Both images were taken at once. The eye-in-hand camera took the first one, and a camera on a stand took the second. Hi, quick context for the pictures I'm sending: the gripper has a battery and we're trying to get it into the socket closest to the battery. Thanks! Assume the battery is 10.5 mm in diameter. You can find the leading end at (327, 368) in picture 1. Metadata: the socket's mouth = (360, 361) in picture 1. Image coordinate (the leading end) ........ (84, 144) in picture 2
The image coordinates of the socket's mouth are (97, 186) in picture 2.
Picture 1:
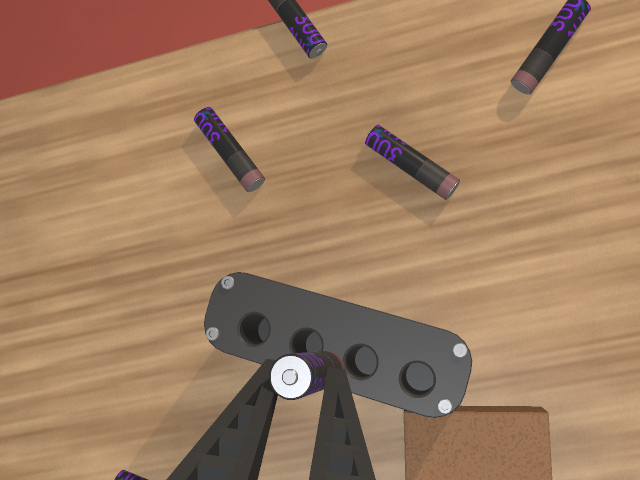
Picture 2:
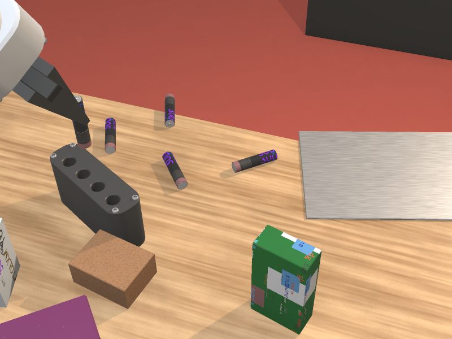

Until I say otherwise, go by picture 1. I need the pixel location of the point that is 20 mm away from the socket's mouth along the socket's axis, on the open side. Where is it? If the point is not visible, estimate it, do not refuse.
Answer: (351, 363)

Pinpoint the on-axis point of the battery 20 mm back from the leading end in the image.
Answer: (312, 372)

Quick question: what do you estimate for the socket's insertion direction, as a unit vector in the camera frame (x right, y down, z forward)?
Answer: [0.20, 0.13, 0.97]

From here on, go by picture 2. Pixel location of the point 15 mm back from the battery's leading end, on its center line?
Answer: (81, 129)

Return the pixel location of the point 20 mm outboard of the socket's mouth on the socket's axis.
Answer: (93, 168)

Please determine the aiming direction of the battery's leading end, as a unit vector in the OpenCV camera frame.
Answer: [0.01, 0.72, 0.70]

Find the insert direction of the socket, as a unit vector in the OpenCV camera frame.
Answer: [0.01, 0.72, 0.70]

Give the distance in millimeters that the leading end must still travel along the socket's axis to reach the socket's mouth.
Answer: 44.8 mm

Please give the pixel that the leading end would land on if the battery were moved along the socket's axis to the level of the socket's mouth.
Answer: (93, 185)

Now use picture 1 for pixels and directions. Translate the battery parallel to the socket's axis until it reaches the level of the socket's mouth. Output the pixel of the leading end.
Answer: (351, 363)

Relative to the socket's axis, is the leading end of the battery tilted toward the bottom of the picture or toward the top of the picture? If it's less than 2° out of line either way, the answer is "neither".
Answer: neither

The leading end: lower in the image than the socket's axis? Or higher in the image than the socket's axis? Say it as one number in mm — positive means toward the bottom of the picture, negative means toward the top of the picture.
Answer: 0.6

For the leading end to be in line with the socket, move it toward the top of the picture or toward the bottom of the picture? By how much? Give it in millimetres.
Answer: 0.6 mm up
